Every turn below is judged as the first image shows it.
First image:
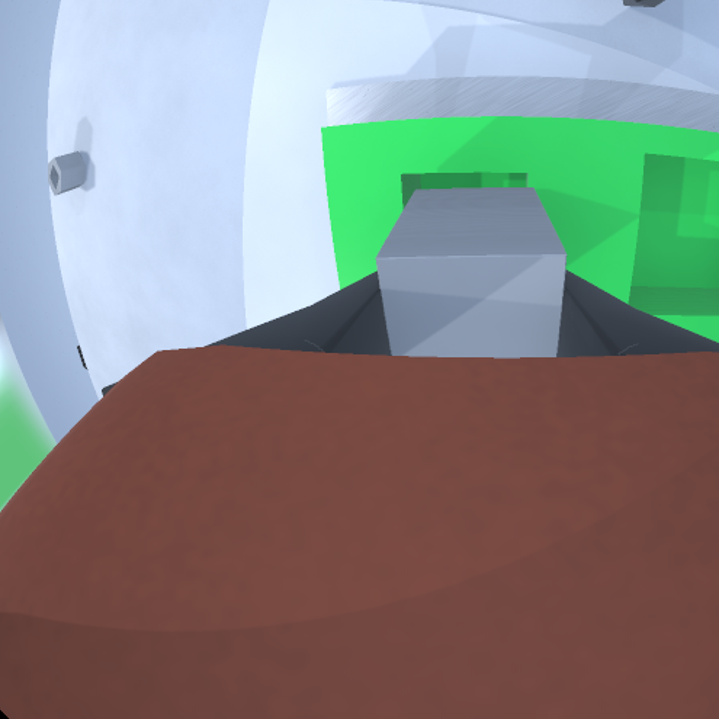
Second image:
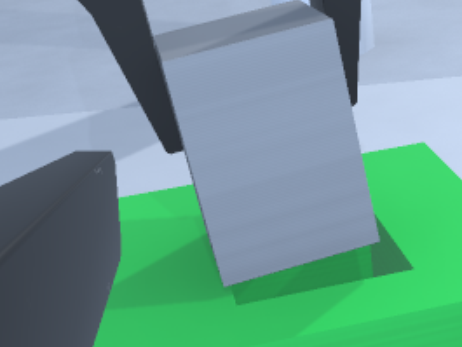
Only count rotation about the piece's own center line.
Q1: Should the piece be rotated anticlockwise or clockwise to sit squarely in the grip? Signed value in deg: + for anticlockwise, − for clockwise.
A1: -2
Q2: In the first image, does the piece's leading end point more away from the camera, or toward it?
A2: away
